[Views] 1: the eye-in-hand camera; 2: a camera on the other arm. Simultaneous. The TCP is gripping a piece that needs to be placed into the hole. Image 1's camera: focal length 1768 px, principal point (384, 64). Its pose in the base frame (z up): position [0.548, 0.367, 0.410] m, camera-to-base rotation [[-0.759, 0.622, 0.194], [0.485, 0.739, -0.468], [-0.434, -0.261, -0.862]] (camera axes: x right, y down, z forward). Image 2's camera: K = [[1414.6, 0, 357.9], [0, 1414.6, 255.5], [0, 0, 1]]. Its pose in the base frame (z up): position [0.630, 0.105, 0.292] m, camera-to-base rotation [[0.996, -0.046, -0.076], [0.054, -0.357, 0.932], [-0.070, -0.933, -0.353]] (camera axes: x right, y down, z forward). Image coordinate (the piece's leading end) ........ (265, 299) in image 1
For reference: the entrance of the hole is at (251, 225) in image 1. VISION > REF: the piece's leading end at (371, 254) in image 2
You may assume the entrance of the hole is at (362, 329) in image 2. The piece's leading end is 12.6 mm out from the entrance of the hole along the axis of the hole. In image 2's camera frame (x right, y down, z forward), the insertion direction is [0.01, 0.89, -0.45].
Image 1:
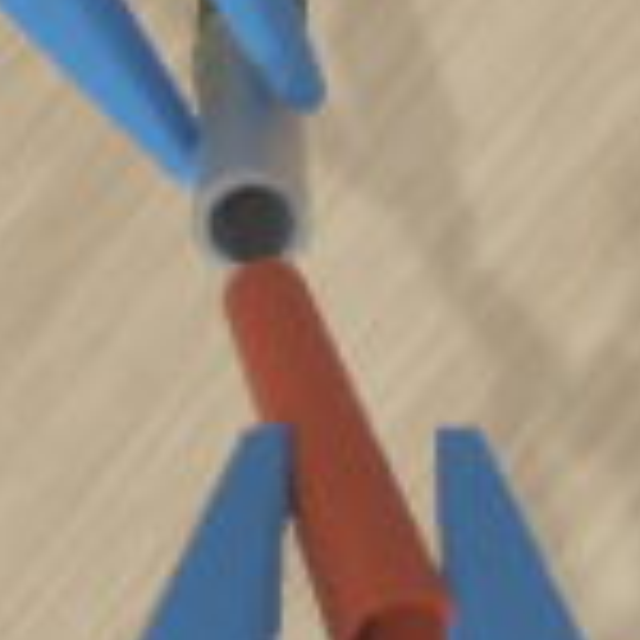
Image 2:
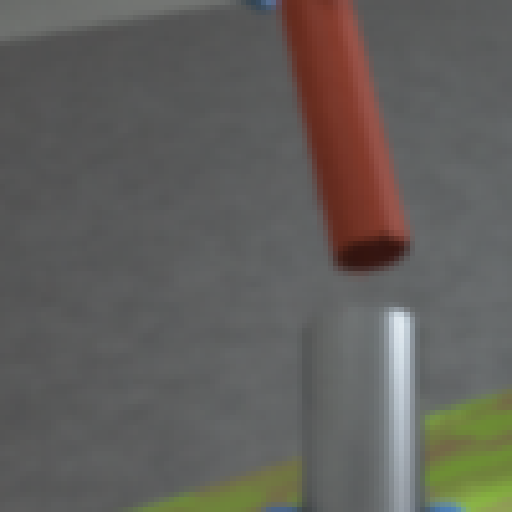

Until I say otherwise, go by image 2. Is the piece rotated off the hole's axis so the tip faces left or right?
Right
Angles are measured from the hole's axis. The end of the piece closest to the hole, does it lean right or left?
It leans right.
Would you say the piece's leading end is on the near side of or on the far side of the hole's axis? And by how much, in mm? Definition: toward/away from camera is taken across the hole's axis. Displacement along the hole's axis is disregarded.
Far side, 4 mm
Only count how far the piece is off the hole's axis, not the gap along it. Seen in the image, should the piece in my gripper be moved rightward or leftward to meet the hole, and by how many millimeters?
Leftward, 1 mm
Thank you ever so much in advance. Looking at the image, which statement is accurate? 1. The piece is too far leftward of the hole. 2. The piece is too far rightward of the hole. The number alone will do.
2
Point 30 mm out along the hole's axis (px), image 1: (251, 349)
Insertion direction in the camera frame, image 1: [-0.07, -0.37, 0.93]
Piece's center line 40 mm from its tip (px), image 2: (317, 16)
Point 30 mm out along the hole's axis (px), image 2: (360, 128)
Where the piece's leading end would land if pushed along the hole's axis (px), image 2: (372, 341)
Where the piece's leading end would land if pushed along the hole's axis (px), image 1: (265, 249)
